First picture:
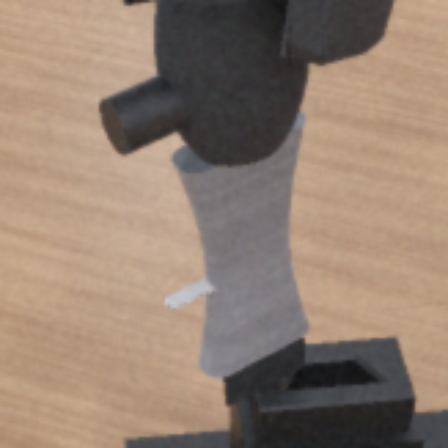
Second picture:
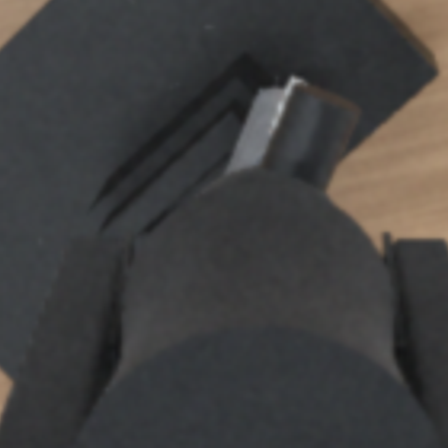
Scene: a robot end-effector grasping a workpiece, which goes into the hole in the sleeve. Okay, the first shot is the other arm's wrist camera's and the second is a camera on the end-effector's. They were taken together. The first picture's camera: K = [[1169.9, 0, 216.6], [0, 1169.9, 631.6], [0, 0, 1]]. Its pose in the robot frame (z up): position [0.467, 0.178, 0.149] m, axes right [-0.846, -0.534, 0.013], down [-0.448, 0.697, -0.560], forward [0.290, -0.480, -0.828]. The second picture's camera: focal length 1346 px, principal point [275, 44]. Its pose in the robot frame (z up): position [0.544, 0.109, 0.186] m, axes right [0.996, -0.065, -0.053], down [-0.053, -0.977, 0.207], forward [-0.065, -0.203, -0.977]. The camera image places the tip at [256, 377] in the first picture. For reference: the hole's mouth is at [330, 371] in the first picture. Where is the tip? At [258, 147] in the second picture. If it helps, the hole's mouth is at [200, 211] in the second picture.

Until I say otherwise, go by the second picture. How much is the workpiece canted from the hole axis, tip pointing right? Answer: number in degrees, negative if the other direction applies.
-2
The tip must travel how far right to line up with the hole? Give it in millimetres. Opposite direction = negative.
-4.8
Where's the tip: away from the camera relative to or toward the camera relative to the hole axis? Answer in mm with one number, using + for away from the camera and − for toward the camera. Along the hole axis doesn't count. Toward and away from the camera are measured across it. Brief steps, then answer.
The second picture: tip at [258, 147], hole at [200, 211]
The first picture: tip at [256, 377], hole at [330, 371]
Let g be the gap along the axis, d the offset away from the second picture's camera, and s the offset to the right in the second picture
s ≈ 4.8 mm
In the second picture it looks -9.9 mm out along the axis: 0.34 g + 0.94 d - 0.04 s = -9.9
In the first picture it looks -2.1 mm out along the axis: 0.73 g + 0.5 d + 0.47 s = -2.1
Solving: g = 1.5 mm, d = -10.9 mm
So: -10.9
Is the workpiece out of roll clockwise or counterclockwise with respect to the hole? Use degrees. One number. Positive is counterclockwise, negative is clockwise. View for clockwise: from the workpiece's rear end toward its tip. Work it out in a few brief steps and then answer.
Across its tip, its midline runs from [240, 140] to [276, 154]
Matched to the hole, that would run from [245, 133] to [271, 160]
So it's rolled about 25° counterclockwise
So: 25
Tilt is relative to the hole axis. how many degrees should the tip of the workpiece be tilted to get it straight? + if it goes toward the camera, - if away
+5°
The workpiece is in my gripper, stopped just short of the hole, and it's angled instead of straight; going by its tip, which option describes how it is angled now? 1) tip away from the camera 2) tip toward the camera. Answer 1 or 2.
1
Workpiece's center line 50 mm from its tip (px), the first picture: [234, 67]
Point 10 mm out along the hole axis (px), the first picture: [336, 321]
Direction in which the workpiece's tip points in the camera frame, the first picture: [0.08, 0.54, 0.84]
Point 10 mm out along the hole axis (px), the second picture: [191, 238]
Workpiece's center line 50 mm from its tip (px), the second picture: [257, 265]
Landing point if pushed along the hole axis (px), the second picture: [259, 144]
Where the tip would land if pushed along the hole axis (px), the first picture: [256, 384]
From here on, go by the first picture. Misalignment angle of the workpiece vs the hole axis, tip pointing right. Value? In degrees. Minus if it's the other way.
5
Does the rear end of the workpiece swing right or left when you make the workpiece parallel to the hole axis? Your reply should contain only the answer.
Right
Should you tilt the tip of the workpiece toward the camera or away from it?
toward
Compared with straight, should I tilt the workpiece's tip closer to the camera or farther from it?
Closer to the camera.
